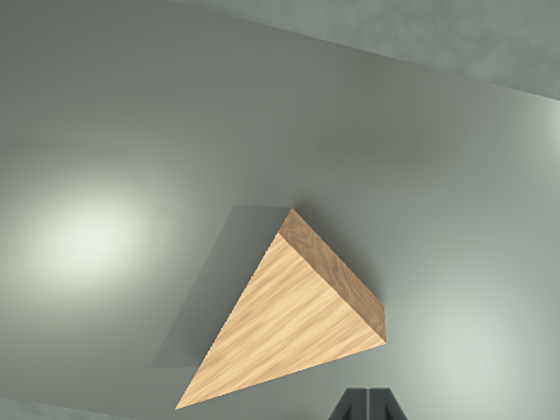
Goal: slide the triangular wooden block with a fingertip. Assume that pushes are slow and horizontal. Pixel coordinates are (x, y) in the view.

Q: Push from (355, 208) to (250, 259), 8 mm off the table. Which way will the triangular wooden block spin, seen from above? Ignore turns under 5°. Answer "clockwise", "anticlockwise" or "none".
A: anticlockwise
